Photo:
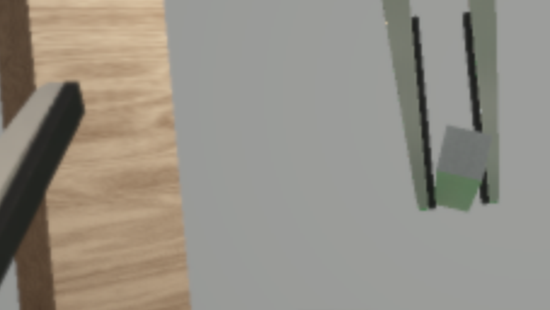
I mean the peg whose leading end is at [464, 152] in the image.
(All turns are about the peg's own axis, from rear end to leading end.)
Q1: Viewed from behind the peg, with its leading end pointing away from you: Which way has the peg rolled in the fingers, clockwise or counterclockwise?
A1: Counterclockwise

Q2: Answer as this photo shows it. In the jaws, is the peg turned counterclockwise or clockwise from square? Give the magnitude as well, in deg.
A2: 18 degrees clockwise

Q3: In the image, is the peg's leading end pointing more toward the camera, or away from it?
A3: Toward

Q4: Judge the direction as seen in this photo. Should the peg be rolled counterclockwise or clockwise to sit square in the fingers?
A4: Counterclockwise
